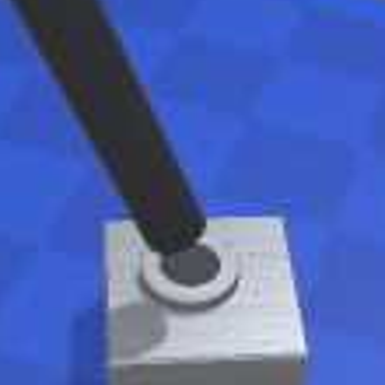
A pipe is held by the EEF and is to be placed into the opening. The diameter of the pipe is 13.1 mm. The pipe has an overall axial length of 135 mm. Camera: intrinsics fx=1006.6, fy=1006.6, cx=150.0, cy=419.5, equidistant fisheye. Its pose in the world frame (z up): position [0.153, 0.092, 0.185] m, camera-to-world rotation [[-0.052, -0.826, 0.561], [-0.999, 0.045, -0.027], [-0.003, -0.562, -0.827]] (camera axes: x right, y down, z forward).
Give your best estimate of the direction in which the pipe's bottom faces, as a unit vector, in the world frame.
[0.01, -0.34, -0.94]
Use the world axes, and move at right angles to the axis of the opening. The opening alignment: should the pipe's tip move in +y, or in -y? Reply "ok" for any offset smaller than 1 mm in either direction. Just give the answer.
-y
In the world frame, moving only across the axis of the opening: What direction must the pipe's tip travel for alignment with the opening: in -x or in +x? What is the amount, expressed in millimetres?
+x, 6.4 mm
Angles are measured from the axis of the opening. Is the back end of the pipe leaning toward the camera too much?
Yes
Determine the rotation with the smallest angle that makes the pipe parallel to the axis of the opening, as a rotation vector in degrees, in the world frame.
[20, 1, 0]
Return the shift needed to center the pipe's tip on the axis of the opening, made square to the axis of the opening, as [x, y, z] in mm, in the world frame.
[6.4, -4.0, 0.0]
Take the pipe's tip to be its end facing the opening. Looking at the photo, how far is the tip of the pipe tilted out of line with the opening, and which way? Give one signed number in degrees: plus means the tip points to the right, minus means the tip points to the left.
20°
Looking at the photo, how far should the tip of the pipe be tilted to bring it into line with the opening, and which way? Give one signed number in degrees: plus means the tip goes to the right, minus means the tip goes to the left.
-20°
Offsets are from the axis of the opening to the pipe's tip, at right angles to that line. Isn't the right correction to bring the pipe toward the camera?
No
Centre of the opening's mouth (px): (189, 263)
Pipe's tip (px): (175, 229)
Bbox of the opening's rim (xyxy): [159, 241, 220, 286]
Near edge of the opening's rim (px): (189, 286)
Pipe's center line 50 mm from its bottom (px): (77, 41)
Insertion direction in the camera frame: [0.00, 0.56, 0.83]
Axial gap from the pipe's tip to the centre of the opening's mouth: 17.1 mm
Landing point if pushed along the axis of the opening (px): (173, 286)
